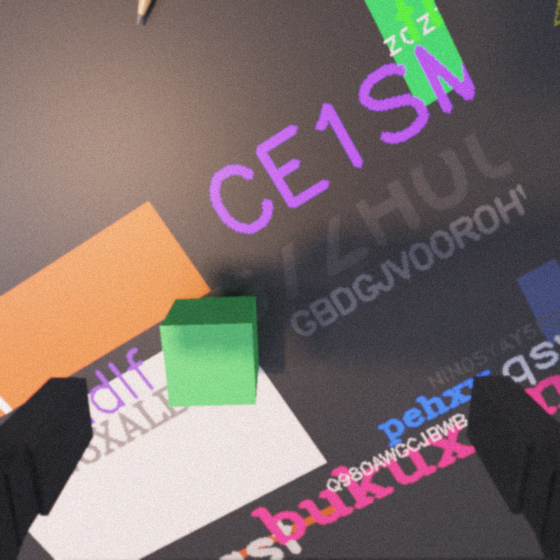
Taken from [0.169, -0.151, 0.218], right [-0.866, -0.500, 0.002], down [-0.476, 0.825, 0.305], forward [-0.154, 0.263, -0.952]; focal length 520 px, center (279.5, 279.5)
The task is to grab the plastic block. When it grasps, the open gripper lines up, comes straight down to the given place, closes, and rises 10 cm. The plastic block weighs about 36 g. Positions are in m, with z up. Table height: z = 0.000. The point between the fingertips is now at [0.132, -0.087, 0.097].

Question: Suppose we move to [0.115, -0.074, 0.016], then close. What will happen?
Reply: A finger hits the plastic block on the way in.
